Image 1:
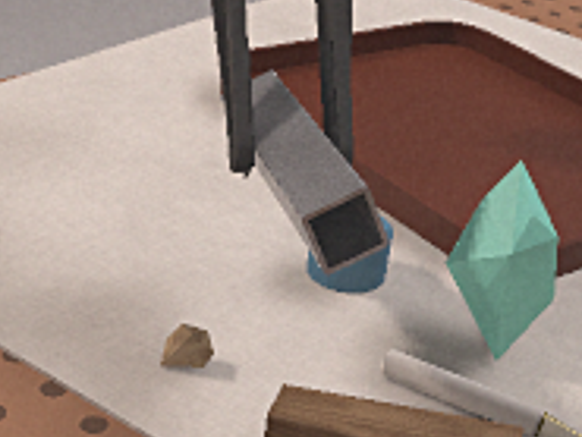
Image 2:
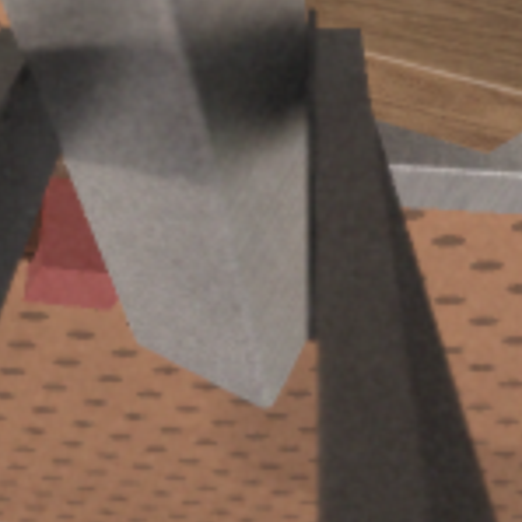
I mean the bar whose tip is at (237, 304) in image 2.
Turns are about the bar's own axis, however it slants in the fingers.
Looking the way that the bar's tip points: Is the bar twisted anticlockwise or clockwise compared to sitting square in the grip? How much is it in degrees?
27 degrees clockwise
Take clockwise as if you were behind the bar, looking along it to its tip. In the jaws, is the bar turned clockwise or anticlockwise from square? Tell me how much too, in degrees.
27 degrees clockwise
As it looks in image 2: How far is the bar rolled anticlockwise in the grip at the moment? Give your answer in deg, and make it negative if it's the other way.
-27
